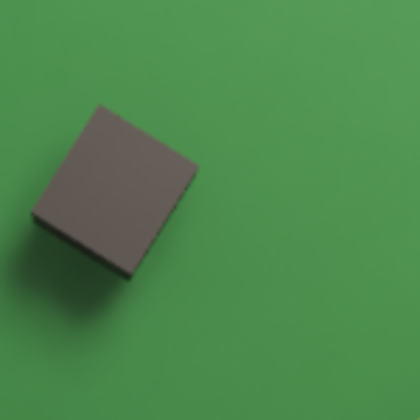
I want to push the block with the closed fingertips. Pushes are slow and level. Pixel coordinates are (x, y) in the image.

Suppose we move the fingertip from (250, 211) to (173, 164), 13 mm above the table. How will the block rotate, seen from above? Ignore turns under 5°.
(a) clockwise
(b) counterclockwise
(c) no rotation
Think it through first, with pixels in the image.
In the image, it goes mostly left.
The center of mass is at (114, 194).
The push's line passes above the center of mass.
Pushing left, above the center of mass, turns it counterclockwise.
Answer: b
